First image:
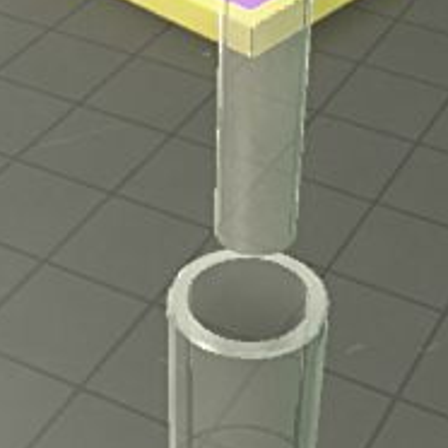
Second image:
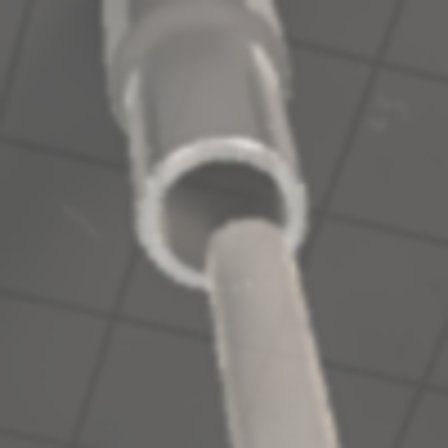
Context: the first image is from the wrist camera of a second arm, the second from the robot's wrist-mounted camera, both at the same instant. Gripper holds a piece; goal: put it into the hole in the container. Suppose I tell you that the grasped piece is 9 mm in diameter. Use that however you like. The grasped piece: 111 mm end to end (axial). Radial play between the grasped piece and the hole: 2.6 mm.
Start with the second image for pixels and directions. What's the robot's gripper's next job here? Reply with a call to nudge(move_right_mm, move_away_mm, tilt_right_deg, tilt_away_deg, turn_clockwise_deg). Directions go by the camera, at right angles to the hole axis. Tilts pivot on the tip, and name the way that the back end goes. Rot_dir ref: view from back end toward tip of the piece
nudge(-2.0, -0.4, 0, 0, 0)
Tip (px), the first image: [255, 230]
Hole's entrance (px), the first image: [248, 298]
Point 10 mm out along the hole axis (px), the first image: [251, 230]
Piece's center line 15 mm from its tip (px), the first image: [260, 118]
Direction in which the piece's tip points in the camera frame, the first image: [-0.04, 0.78, 0.62]
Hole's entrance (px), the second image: [222, 218]
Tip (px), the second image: [248, 257]
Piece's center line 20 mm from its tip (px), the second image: [268, 362]
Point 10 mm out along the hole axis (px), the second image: [230, 264]
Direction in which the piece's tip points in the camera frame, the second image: [0.00, -0.48, 0.88]
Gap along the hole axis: 8.5 mm
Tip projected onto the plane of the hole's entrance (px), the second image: [241, 218]
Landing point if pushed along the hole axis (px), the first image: [252, 286]
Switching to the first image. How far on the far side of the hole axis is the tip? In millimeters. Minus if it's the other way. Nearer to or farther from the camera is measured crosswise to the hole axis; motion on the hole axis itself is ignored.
+2.0
